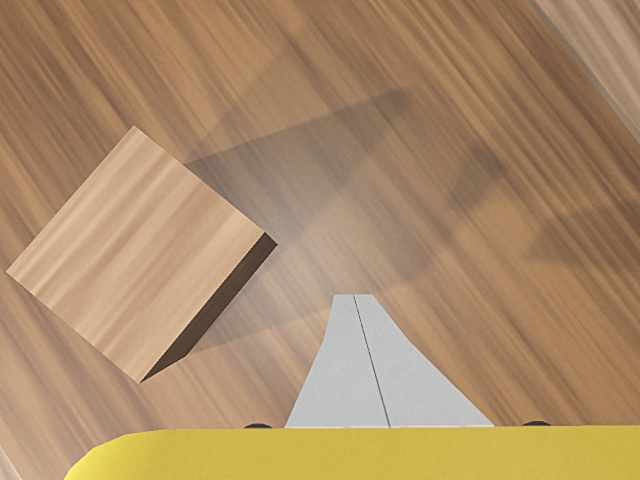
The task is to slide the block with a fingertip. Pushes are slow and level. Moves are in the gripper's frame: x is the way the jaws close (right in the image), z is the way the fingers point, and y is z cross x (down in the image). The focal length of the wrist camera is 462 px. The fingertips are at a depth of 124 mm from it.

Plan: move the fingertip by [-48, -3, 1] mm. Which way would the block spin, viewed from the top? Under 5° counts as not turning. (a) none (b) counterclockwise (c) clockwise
c
